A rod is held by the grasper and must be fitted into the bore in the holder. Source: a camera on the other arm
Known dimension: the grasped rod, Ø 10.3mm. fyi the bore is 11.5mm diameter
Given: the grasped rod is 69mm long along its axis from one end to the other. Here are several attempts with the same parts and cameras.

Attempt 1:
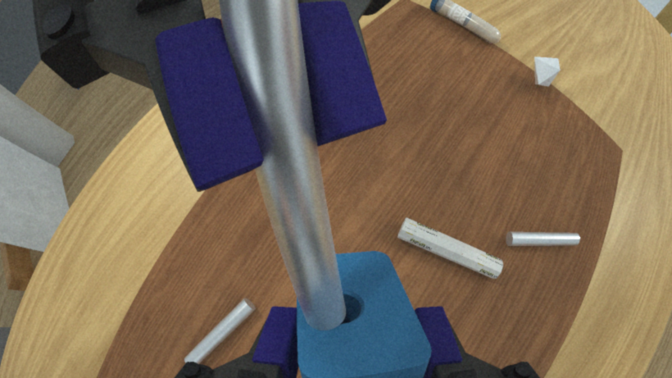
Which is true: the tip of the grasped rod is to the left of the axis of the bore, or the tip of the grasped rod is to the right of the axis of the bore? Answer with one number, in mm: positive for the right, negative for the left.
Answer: -3.6

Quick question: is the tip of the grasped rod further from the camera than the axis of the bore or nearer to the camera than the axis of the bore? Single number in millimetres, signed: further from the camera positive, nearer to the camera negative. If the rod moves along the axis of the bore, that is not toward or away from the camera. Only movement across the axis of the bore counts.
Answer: -3.6

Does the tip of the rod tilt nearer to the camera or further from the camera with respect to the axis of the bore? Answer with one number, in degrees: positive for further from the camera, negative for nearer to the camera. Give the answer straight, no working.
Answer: 10.2
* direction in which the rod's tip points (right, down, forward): [0.08, 0.80, 0.60]

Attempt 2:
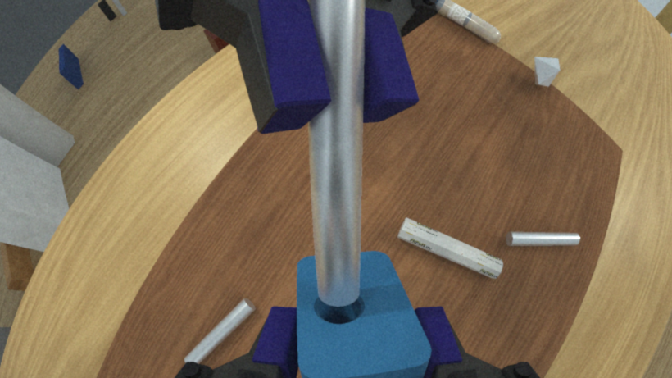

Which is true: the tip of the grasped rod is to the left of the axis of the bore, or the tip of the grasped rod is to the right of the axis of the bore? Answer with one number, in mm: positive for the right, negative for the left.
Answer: 0.0

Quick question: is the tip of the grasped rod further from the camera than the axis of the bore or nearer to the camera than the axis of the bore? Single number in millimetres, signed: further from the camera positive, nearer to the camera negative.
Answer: 0.0

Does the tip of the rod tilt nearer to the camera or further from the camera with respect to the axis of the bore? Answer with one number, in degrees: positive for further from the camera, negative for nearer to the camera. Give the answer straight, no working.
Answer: 0.0
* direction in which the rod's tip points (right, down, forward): [-0.01, 0.90, 0.44]

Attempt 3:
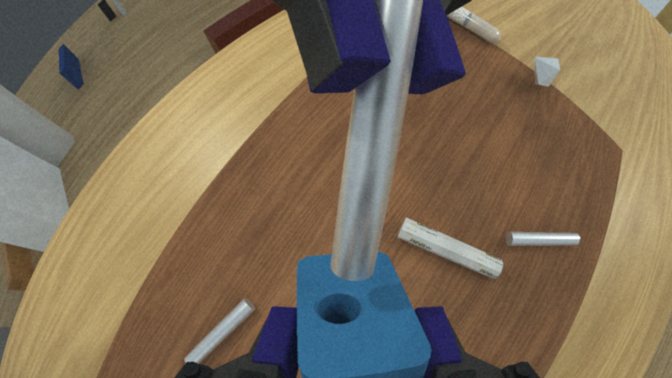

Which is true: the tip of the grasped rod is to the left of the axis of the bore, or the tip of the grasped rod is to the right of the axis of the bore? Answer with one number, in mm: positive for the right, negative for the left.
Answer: 3.3

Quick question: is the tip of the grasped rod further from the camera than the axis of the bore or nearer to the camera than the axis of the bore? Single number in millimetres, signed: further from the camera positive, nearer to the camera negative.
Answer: 0.7

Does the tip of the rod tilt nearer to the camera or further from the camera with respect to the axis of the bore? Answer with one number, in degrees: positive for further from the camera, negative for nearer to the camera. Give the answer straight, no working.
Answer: -2.1
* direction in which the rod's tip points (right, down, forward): [-0.15, 0.91, 0.40]

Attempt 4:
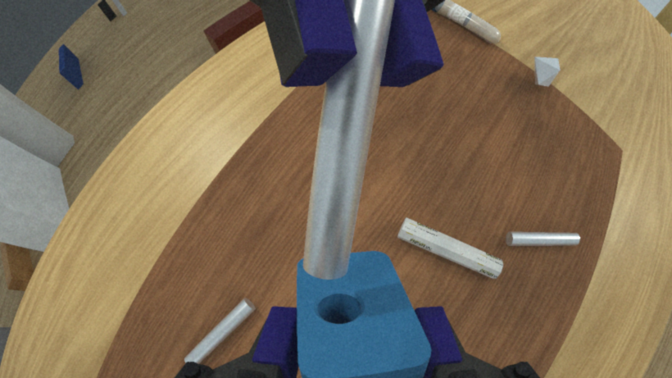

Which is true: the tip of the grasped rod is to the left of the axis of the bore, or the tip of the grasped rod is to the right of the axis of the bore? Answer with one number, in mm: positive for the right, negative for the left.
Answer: -2.9

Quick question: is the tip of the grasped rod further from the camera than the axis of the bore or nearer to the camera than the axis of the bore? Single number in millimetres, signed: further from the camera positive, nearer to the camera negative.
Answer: -0.8

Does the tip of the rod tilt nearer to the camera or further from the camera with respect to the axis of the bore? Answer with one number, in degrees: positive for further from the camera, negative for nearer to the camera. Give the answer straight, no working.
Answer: -5.0
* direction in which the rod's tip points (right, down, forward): [-0.16, 0.93, 0.34]

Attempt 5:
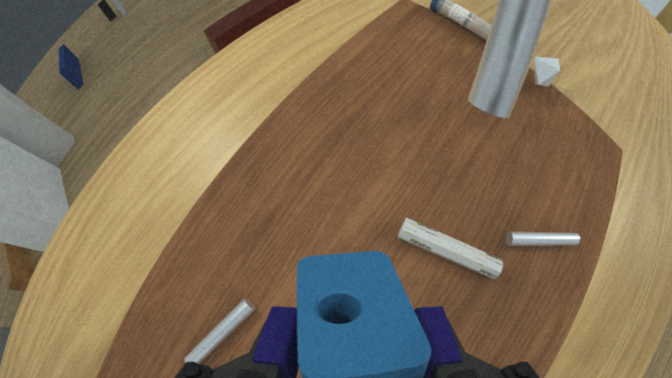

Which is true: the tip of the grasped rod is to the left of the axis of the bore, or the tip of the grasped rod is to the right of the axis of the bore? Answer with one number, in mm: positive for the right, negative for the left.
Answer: 31.1

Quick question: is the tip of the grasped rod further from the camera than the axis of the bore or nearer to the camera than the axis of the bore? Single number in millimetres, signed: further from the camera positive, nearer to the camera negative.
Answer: 14.0

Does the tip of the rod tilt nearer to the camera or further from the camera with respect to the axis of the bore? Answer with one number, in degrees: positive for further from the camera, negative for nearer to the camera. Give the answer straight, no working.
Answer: 15.3
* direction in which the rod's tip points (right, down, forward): [-0.15, 0.72, 0.68]

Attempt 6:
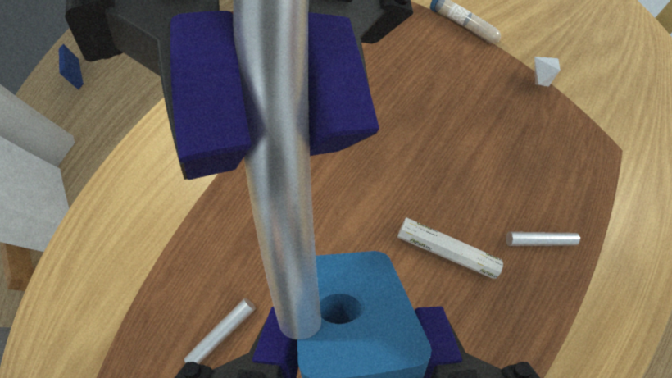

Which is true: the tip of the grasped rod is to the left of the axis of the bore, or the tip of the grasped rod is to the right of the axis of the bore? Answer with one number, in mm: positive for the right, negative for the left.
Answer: -10.2

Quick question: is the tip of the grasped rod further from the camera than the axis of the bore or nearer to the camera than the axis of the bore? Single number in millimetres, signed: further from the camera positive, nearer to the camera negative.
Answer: -5.7

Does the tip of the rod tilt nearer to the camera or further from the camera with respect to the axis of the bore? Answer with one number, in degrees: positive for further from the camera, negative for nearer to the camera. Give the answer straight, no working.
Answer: 6.6
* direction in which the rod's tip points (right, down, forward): [-0.03, 0.84, 0.54]

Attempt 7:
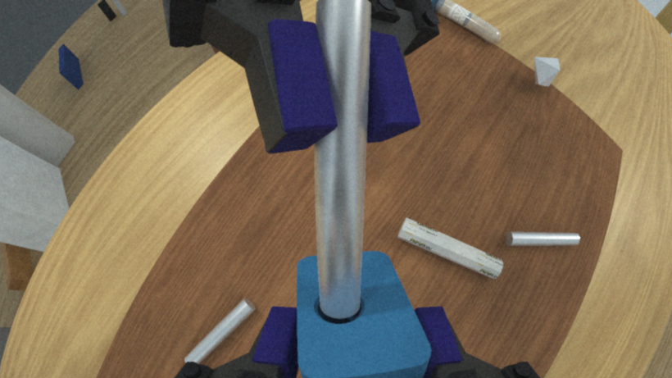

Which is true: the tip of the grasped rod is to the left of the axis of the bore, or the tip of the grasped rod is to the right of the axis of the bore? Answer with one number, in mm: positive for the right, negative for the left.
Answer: 0.2

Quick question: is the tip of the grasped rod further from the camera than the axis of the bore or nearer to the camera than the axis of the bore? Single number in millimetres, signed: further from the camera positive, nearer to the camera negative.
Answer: 0.0

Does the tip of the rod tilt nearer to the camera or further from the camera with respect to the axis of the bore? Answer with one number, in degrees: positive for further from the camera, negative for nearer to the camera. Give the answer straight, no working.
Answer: -1.6
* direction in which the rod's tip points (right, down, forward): [-0.03, 0.91, 0.42]

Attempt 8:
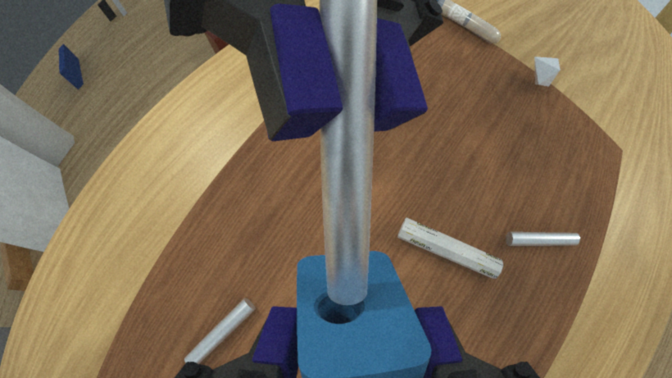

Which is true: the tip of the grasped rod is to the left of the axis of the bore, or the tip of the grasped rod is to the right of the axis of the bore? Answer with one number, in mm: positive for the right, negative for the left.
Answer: 2.2

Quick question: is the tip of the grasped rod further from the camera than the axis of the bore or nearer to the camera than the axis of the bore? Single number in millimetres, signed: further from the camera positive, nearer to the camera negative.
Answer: 2.1

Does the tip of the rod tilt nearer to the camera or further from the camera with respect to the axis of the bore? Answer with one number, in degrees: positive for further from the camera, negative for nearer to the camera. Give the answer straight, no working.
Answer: 2.3
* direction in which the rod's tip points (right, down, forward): [-0.01, 0.88, 0.48]
